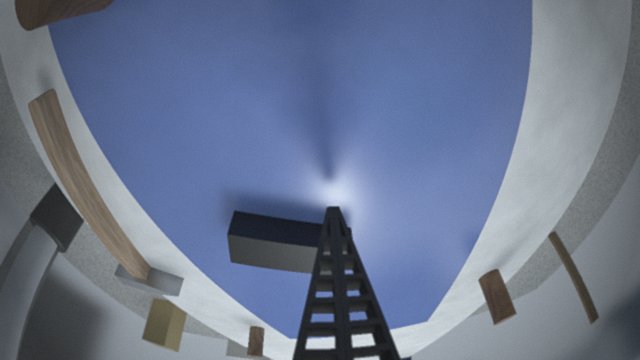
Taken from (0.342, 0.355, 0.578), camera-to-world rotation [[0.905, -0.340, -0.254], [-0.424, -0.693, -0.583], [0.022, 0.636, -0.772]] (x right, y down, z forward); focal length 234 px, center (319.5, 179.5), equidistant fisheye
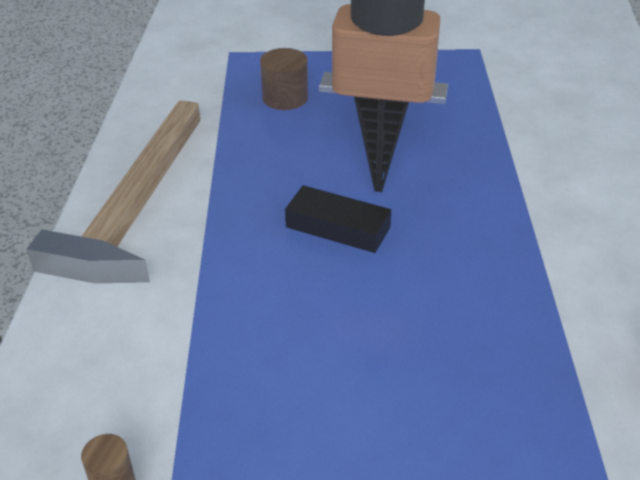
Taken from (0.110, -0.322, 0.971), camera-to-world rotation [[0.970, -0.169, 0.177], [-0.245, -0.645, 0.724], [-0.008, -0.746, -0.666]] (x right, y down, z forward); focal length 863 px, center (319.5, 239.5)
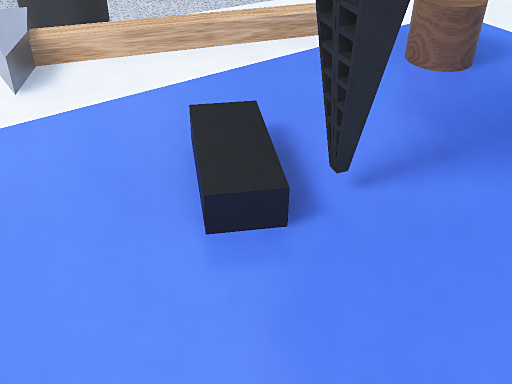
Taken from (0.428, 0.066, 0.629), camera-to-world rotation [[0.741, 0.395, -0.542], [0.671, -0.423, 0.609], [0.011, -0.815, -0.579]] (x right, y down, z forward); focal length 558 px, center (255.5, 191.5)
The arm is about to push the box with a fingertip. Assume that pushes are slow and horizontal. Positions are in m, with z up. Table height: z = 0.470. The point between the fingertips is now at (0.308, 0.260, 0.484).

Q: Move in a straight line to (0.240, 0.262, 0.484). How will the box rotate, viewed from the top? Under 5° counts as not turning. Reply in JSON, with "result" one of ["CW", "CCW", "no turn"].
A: {"result": "CCW"}

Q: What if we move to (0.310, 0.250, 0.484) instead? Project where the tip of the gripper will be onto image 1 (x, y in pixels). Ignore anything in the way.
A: (342, 218)

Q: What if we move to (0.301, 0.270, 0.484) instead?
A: (314, 202)

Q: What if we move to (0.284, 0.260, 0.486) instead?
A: (296, 224)

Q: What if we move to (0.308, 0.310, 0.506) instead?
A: (285, 171)

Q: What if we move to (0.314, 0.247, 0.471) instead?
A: (348, 205)
